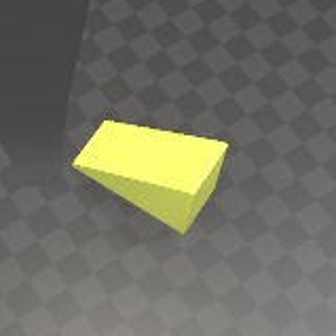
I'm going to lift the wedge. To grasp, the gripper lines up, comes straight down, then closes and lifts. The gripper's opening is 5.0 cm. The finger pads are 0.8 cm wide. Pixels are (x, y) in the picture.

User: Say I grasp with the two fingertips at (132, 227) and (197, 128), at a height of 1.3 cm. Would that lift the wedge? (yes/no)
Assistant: yes
